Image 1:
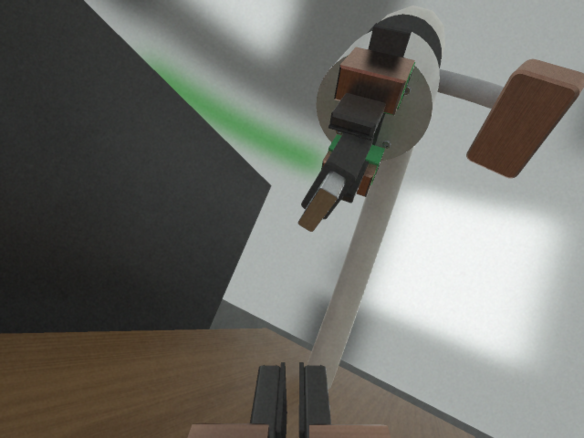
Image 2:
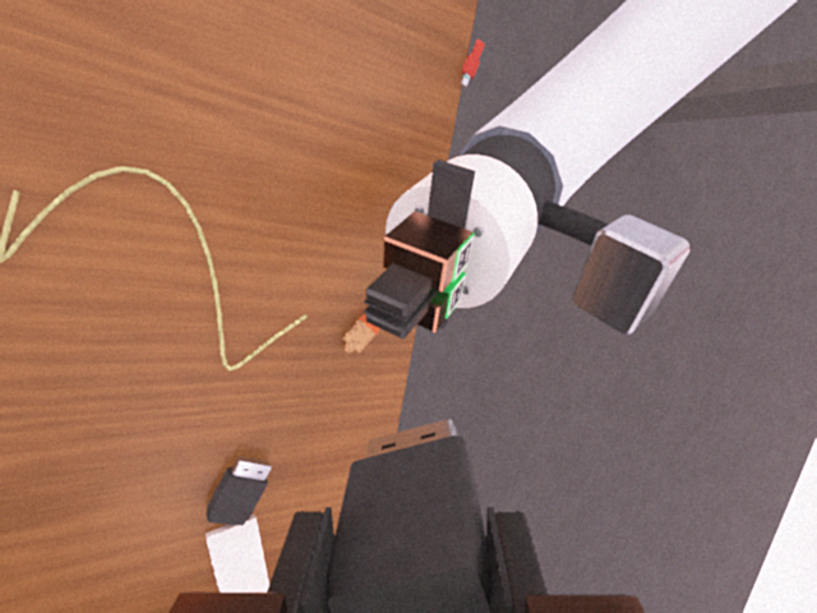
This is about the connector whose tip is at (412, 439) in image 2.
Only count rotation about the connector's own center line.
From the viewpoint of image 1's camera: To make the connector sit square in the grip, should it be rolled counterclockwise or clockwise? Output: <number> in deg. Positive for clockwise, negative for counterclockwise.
-16.7

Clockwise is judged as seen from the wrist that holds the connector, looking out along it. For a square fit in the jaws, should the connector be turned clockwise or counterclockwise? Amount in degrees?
Clockwise, 16.7°

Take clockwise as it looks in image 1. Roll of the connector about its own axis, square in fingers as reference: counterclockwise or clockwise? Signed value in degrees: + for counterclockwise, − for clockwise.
-16.7

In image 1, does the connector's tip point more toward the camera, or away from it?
Toward

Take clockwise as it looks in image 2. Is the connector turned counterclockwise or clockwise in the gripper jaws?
Counterclockwise
